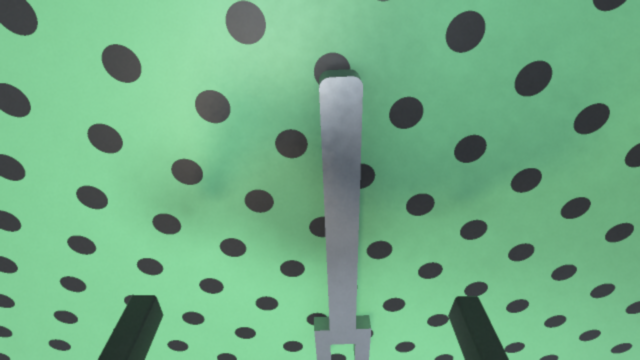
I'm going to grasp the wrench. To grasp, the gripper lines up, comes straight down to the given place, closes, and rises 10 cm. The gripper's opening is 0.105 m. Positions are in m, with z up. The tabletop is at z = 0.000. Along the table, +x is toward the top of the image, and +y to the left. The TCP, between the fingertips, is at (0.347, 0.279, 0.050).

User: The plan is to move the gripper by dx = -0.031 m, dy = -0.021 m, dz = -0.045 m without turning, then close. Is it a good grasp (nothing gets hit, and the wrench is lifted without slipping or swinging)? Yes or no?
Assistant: Yes
